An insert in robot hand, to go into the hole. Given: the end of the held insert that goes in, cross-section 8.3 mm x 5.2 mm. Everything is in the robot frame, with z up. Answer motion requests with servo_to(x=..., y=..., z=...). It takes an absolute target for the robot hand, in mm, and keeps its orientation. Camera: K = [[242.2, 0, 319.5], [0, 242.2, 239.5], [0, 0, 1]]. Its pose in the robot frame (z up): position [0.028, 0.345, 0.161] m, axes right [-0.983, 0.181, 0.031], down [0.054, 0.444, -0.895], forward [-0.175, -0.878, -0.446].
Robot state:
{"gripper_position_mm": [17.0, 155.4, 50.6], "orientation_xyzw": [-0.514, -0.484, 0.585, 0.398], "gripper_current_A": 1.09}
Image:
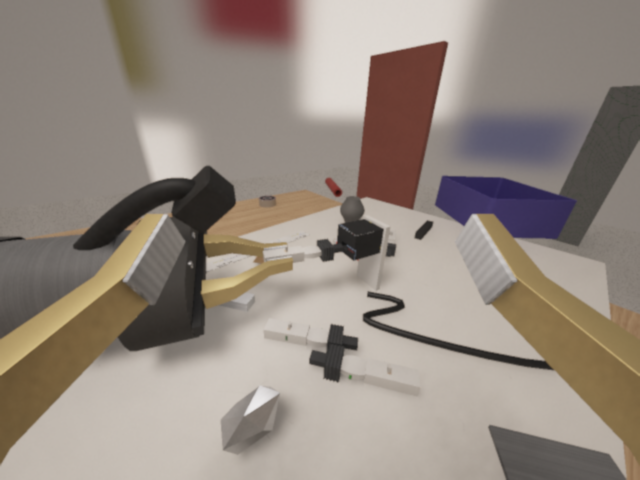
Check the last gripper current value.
1.09 A
